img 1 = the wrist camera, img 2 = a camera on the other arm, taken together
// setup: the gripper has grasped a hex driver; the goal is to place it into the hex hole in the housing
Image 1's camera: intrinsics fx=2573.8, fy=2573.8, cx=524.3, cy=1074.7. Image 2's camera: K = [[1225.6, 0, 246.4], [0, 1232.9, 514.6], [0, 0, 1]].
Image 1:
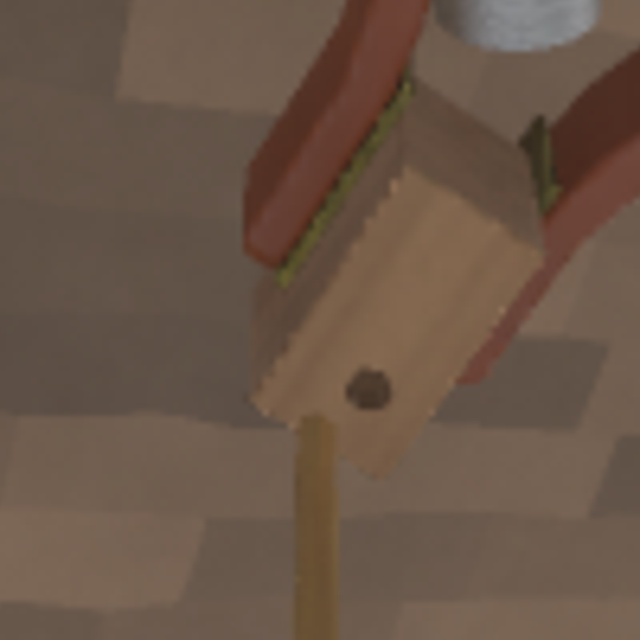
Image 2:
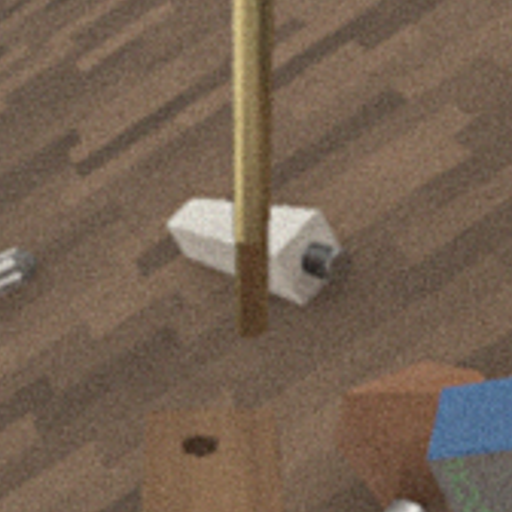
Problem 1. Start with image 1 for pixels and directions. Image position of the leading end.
(316, 429)

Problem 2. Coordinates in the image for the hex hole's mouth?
(370, 390)

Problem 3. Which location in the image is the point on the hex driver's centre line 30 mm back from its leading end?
(315, 609)

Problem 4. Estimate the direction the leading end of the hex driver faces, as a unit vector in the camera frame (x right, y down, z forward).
[-0.06, -0.63, 0.77]

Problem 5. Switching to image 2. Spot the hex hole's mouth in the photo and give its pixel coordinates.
(200, 444)

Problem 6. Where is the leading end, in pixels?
(251, 331)

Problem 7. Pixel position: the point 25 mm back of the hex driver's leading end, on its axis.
(253, 71)

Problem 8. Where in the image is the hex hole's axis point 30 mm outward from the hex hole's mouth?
(193, 162)

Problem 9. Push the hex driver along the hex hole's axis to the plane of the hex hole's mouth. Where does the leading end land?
(250, 440)

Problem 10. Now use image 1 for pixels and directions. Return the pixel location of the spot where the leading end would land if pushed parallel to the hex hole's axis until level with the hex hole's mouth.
(315, 363)

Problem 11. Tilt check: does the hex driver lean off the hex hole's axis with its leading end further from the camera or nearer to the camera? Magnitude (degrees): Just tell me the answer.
0°

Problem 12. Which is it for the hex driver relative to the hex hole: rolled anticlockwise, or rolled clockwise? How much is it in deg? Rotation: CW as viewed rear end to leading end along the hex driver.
Can't tell exactly from this view: probably between 8° clockwise and 22° anticlockwise. I'd look again from closer, or from another side.

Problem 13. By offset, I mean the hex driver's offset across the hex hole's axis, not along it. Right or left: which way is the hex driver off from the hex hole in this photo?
It's off to the left.

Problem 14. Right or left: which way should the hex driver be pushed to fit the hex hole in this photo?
It should be pushed to the right.

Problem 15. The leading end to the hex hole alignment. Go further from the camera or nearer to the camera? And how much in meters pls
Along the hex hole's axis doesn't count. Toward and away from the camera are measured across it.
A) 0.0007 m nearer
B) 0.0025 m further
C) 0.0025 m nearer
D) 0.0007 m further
B

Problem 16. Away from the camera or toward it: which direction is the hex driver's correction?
Away from the camera.

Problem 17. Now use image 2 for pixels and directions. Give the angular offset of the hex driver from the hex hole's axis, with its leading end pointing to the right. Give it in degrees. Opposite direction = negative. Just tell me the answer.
0
